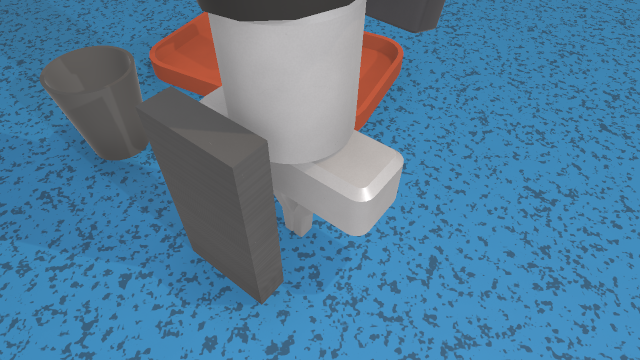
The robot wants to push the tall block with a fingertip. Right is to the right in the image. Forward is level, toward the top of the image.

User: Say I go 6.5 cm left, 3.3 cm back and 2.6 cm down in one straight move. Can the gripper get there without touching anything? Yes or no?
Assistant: No
